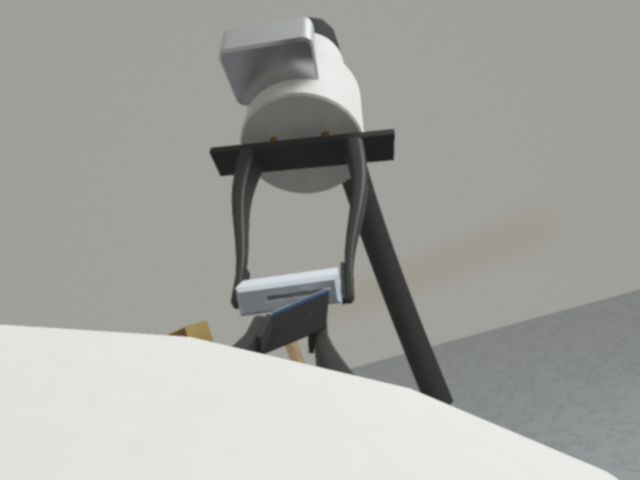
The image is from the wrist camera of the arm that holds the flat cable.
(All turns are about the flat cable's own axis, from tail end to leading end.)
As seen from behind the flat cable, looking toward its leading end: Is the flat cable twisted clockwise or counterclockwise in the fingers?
counterclockwise
